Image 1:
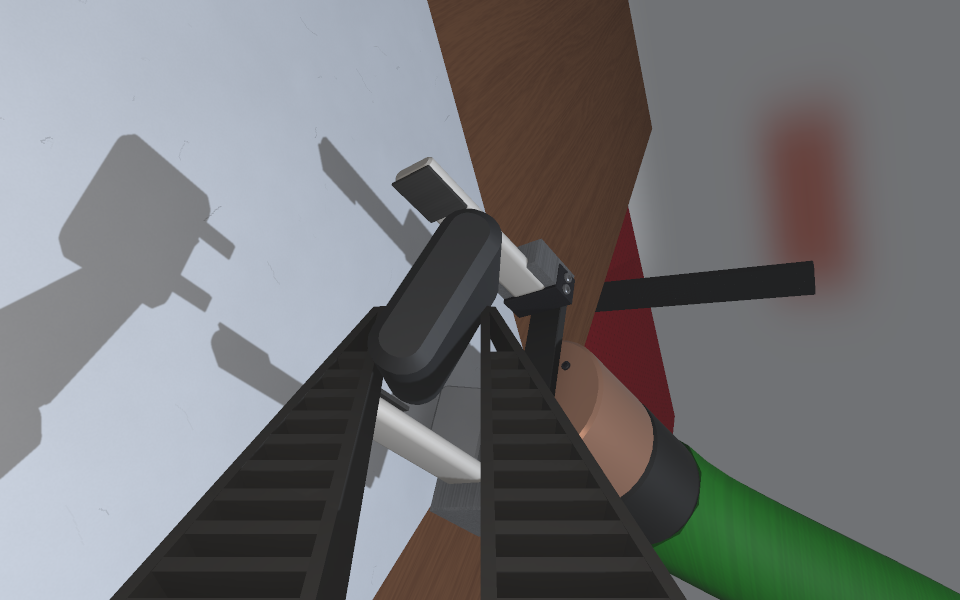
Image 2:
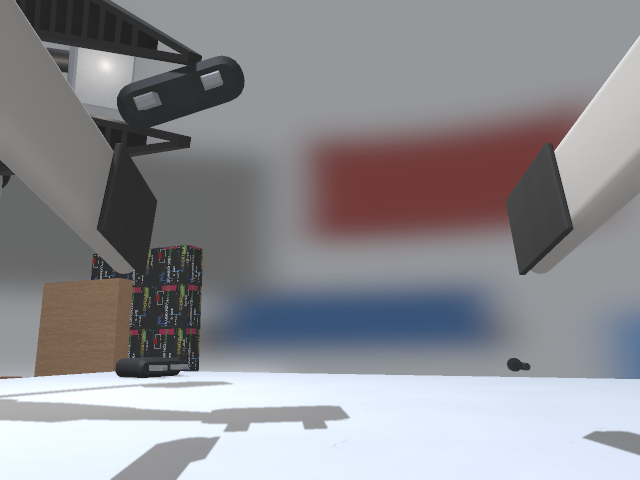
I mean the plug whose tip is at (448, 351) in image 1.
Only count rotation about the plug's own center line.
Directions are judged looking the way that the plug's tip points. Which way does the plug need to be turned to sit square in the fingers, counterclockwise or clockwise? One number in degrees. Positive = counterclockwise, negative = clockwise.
+29

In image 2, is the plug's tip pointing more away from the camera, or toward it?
Toward

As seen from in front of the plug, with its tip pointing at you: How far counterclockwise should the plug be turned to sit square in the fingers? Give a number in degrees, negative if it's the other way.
-29

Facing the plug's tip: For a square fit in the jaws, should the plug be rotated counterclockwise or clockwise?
Clockwise
